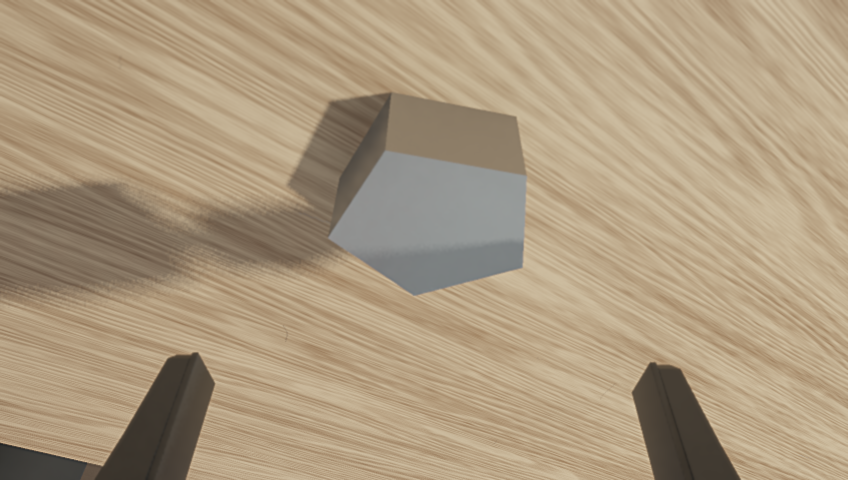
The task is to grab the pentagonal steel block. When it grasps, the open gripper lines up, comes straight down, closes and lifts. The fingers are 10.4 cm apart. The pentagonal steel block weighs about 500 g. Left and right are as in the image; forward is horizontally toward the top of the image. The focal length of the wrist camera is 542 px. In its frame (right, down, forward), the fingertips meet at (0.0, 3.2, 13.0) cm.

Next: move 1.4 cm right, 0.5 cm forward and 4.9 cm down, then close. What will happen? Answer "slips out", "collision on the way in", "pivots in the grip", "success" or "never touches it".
success

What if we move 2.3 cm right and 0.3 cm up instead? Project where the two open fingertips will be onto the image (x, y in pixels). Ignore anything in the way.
(298, 380) and (738, 390)

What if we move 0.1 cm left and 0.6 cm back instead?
(208, 378) and (627, 387)

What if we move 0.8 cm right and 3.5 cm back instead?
(270, 429) and (631, 437)

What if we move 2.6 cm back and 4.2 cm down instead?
(267, 294) and (584, 300)
